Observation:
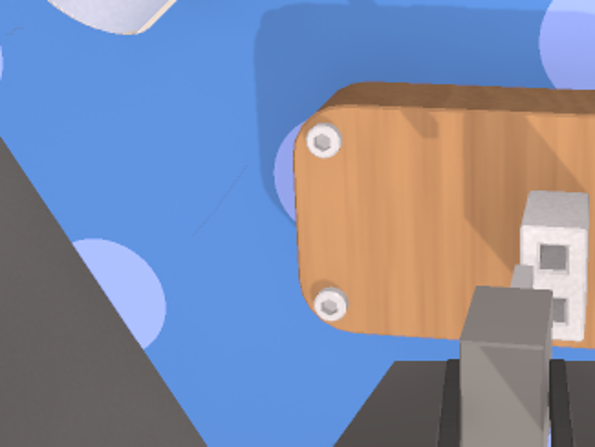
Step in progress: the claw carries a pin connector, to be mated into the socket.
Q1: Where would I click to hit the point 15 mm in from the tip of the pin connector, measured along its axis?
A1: [510, 368]

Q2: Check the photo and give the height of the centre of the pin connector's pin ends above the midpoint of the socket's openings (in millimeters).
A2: 7.5 mm

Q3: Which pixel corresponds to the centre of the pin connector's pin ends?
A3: [524, 301]

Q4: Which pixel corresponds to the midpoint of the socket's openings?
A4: [552, 285]

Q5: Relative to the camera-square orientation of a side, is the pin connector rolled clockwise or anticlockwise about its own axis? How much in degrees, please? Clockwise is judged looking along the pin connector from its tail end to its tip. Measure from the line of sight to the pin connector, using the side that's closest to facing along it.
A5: anticlockwise, 9.6°

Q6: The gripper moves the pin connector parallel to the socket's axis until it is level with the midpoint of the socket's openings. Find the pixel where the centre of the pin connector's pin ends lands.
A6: [529, 273]

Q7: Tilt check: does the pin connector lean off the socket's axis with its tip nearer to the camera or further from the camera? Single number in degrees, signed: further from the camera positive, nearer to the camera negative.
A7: 0.0

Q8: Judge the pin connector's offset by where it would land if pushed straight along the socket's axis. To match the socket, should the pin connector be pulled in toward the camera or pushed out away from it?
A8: Pushed out
